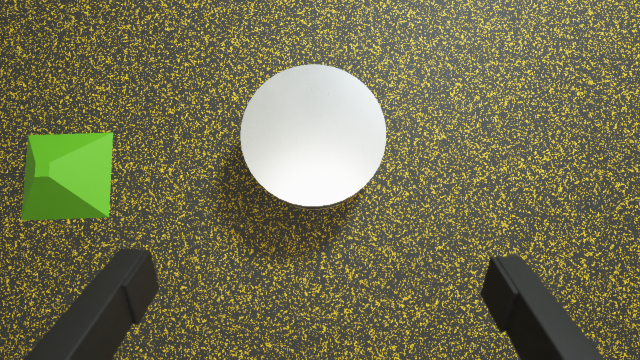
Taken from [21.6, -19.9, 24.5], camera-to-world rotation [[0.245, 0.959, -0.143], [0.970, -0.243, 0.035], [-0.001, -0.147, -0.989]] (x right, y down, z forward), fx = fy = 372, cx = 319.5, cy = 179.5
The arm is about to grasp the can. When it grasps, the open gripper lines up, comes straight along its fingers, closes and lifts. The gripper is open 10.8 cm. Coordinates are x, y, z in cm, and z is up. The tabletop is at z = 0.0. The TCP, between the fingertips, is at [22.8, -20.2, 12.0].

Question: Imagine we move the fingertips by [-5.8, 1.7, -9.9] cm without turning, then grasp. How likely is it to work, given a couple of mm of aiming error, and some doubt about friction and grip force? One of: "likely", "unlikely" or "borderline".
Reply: likely

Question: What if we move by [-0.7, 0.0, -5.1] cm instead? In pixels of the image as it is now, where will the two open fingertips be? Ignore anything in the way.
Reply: [200, 244] and [432, 248]
